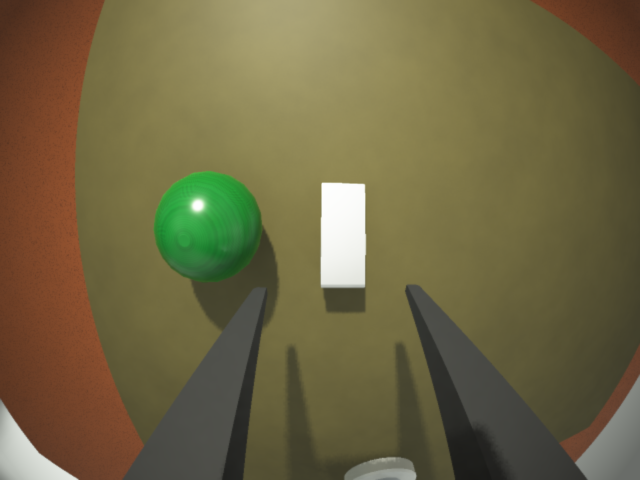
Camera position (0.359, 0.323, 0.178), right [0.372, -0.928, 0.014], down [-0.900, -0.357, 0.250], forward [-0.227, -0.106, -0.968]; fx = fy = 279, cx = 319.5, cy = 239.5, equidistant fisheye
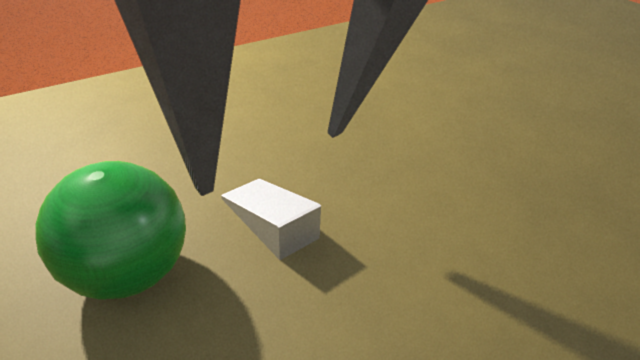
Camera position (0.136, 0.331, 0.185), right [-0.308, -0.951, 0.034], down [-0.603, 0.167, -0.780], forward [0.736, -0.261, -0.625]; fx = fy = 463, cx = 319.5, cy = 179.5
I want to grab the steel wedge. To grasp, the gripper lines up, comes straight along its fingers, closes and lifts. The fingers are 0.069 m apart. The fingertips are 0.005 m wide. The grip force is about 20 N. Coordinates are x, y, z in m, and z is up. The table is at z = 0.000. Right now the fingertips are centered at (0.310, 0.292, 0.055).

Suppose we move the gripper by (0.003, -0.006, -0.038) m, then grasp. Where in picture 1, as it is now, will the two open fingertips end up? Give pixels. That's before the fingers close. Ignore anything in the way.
(288, 263) and (398, 262)

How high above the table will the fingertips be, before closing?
0.017 m

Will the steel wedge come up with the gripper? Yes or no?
Yes

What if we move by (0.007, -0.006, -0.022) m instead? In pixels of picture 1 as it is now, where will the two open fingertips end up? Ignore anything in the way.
(287, 268) and (408, 266)
